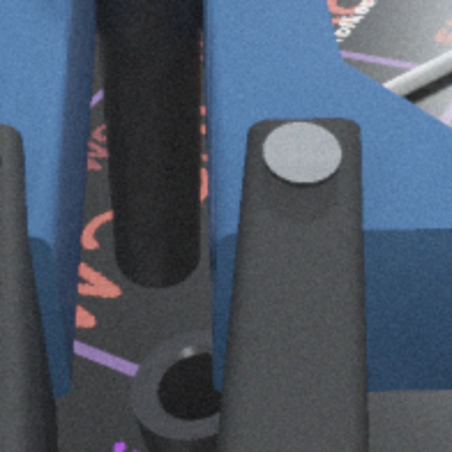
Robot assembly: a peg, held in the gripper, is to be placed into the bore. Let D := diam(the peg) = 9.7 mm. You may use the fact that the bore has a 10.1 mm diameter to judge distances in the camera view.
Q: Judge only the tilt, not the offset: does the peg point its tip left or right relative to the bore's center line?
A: left
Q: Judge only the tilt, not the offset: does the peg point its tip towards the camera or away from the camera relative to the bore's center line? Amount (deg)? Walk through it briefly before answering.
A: If it were straight, the peg would be seen about 49° from end-on
It's seen about 35° from end-on
Its top leans 49 - 35 = 14° towards the camera, so its tip points away from the camera
=> 14 deg away
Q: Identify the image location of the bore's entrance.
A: [196, 381]
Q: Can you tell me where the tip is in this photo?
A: [157, 251]
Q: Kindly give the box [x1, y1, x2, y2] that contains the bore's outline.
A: [156, 349, 237, 416]
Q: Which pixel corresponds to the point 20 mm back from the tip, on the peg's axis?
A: [153, 134]
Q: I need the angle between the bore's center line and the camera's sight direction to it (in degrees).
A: 43
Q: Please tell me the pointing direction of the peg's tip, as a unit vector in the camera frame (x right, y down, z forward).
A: [-0.01, 0.75, 0.66]
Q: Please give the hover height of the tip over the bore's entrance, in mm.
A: 21.3
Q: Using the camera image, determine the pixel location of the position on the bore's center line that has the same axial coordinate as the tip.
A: [157, 251]
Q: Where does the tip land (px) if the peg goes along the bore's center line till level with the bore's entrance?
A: [196, 381]
